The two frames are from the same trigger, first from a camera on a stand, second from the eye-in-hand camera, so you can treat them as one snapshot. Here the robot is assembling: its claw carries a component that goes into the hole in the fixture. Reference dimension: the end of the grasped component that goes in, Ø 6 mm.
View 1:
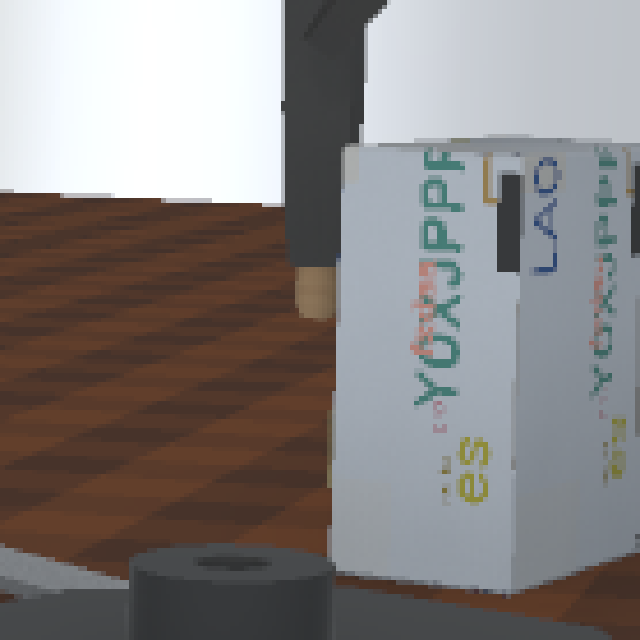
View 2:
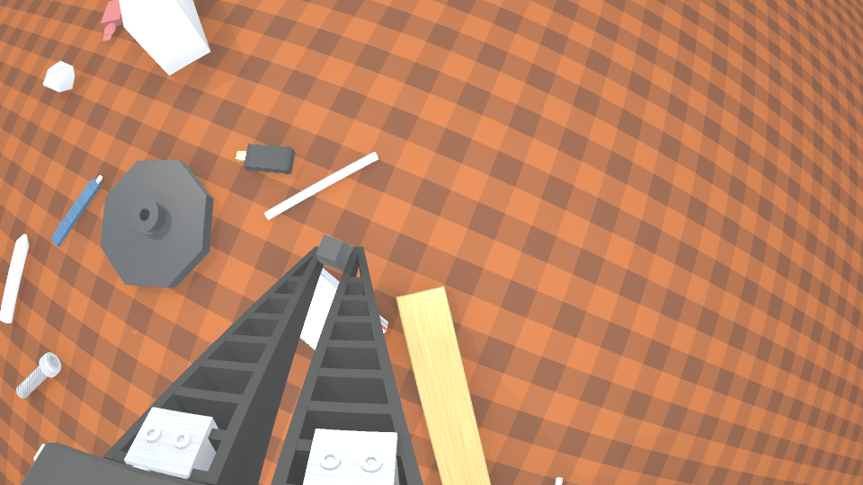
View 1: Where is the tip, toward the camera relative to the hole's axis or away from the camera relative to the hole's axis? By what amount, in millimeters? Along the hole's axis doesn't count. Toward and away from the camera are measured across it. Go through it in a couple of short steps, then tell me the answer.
View 1: tip at x=317, y=317, hole at x=232, y=562
View 2: tip at x=345, y=263, hole at x=144, y=214
Let g be the gap along the axis, d the offset away from view 1's camera, and s the offset to the right in view 1
s ≈ 8.5 mm
In view 1 it looks 32.1 mm out along the axis: 0.98 g + 0.18 d = 32.1
In view 2 it looks -95.2 mm out along the axis: 0.56 g - 0.82 d - 0.11 s = -95.2
Solving: g = 10.3 mm, d = 122.0 mm
Answer: 122.0 mm away

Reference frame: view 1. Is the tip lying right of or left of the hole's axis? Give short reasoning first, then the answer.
Tip at x=317, y=317, hole at x=232, y=562
Gap along the axis ≈ 10.6 mm
Pushed straight in, it lands at x=314, y=397
Its miss has a component of 73.7 px right
Scale that way ≈ 8.66 px/mm
Offset = 73.7 / 8.66 = 8.5 mm
Answer: Right

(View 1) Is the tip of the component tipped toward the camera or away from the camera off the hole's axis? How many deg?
2° toward

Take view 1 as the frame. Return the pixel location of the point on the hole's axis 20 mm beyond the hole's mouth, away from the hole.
x=240, y=352

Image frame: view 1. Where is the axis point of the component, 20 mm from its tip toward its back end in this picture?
x=321, y=168

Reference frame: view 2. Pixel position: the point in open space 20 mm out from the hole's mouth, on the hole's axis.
x=125, y=208

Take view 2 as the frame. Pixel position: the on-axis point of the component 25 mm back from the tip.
x=340, y=259

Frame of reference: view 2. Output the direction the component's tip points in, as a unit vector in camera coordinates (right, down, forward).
[-0.12, 0.12, 0.98]

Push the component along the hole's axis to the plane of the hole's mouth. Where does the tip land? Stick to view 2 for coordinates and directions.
x=347, y=264

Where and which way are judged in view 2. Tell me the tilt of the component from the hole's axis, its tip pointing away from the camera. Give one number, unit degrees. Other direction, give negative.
2

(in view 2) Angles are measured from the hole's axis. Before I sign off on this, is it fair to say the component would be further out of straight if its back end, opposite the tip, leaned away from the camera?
No
